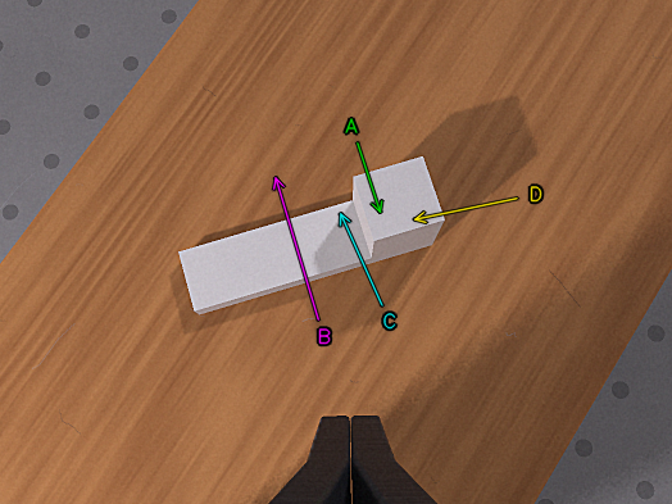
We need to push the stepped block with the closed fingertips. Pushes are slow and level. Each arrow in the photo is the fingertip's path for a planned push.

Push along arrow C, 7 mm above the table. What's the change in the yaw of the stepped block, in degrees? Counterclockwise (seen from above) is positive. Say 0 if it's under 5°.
24
